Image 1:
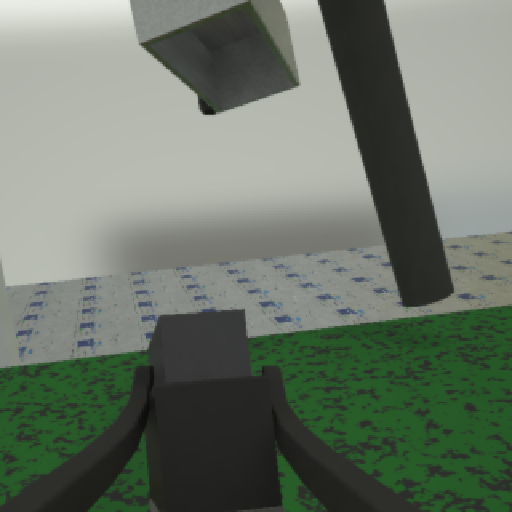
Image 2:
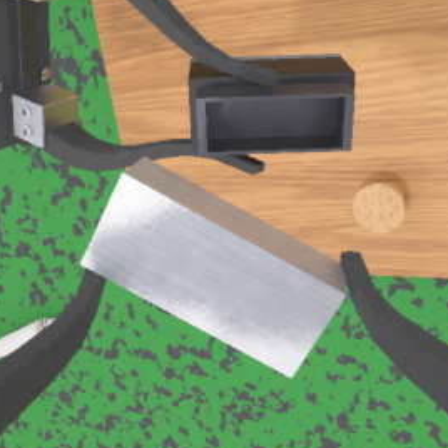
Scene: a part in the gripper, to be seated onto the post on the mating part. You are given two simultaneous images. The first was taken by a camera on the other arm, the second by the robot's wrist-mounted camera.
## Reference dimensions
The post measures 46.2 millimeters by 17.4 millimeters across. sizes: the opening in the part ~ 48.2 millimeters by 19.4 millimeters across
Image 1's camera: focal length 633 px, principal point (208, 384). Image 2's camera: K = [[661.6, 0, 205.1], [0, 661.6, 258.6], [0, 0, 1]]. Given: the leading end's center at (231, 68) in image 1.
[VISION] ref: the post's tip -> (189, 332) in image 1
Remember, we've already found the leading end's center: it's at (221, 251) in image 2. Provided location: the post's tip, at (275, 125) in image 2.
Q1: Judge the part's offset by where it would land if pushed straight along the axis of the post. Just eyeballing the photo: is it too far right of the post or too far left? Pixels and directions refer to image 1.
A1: It's too far right.

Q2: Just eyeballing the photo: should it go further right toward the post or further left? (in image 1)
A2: It should go further left.

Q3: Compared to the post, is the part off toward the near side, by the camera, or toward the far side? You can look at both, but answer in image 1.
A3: Toward the near side, 13.9 mm.

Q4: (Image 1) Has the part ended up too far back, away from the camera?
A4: No

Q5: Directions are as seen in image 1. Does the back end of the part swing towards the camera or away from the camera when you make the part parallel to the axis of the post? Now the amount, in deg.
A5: away, 9.8 degrees

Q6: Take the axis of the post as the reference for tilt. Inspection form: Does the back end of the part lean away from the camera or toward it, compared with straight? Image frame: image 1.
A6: The back end leans 9.8° toward the camera.

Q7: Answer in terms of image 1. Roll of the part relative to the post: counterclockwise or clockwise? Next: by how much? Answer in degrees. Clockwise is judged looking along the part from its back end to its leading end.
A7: clockwise, 28.4 degrees

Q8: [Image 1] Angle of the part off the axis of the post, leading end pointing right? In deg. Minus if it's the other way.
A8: 6.2

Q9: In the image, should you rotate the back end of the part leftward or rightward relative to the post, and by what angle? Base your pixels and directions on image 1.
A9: Rightward, 6.2°

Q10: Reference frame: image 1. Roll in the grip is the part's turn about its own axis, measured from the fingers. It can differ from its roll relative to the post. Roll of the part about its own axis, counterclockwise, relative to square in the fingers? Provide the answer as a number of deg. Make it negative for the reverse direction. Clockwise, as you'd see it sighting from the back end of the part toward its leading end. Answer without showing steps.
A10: -29.0

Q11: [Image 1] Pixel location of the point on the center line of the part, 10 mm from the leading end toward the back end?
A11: (221, 22)

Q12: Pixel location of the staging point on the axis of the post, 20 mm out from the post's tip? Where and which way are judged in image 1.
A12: (180, 250)

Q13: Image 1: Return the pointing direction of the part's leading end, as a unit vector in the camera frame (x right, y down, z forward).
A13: [0.21, 0.97, 0.08]

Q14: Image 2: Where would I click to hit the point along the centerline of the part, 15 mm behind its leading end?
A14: (211, 274)

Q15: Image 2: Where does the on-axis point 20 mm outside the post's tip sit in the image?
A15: (281, 146)

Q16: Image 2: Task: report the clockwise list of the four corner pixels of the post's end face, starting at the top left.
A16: (195, 98), (355, 93), (351, 151), (198, 155)

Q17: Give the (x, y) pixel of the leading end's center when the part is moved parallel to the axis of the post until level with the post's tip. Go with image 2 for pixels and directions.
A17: (220, 168)

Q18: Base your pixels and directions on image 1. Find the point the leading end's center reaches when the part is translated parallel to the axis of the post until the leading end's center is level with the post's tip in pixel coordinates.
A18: (258, 314)
